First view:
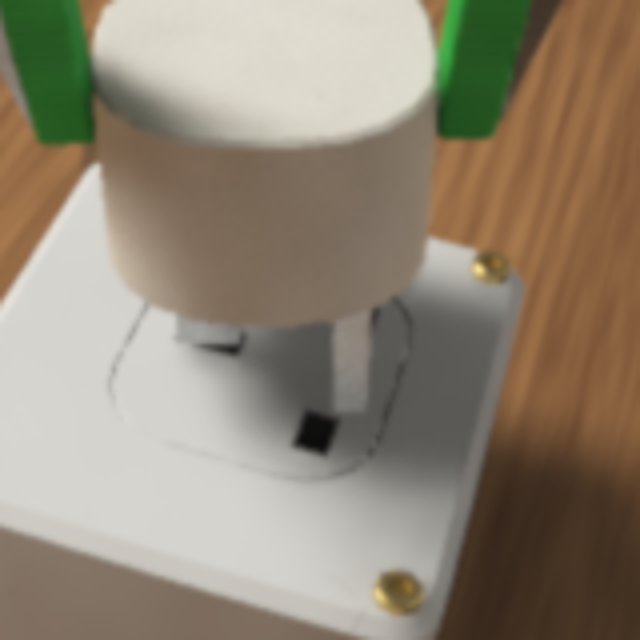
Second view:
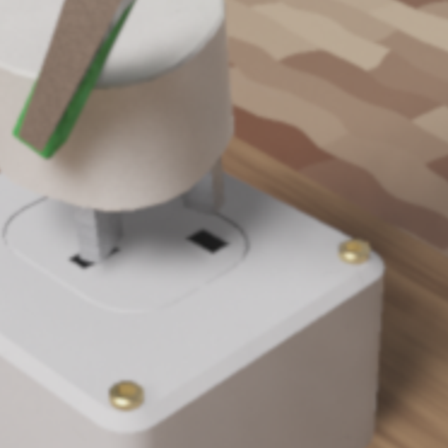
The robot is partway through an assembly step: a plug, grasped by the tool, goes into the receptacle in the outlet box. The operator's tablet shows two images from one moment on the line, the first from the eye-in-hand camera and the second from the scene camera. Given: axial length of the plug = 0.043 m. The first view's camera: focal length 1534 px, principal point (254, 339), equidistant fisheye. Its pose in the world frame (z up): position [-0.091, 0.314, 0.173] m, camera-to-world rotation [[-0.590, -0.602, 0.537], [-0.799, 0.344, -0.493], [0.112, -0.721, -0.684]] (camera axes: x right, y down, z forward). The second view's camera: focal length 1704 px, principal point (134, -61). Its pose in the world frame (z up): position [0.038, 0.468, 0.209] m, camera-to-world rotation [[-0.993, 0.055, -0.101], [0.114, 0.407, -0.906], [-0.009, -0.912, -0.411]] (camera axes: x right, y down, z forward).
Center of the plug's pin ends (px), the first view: (268, 335)
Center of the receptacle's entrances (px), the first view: (266, 353)
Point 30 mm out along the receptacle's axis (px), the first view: (297, 165)
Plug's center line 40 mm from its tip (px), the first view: (264, 65)
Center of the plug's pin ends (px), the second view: (124, 223)
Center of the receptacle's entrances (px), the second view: (125, 237)
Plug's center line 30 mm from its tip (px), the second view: (107, 82)
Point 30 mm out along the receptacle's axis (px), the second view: (123, 87)
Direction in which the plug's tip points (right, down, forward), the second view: [0.09, 0.86, 0.50]
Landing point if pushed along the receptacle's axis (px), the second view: (124, 237)
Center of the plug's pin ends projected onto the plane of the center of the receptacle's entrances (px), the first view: (266, 352)
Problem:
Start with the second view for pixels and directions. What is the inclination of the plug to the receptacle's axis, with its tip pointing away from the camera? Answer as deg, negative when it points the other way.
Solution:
6
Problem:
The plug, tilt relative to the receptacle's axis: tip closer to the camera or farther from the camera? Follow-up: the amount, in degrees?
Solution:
Farther, 6 deg
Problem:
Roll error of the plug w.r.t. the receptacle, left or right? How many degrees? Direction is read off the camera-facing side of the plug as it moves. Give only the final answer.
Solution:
Right, 17 deg
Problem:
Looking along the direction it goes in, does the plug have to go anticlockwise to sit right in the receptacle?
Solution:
No
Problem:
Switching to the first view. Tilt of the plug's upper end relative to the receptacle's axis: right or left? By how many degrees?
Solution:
Left, 7 deg
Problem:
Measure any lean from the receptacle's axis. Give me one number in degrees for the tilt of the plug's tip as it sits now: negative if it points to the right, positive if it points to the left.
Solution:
-7°
